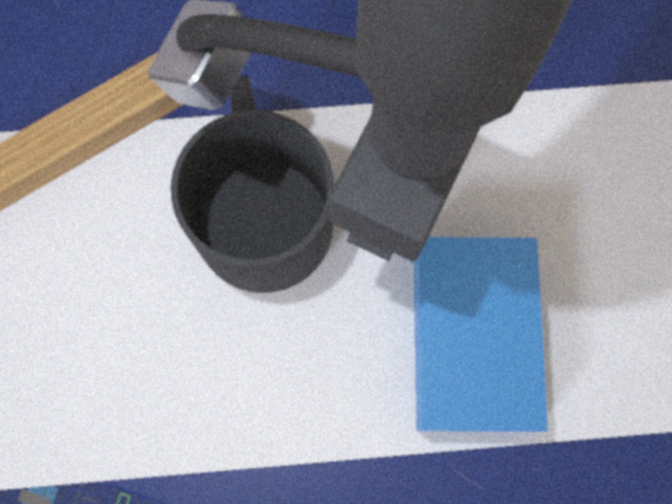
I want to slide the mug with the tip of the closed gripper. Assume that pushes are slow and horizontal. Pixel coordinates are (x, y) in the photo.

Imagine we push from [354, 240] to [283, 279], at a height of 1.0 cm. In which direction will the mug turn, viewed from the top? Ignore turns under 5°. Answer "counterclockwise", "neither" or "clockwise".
clockwise
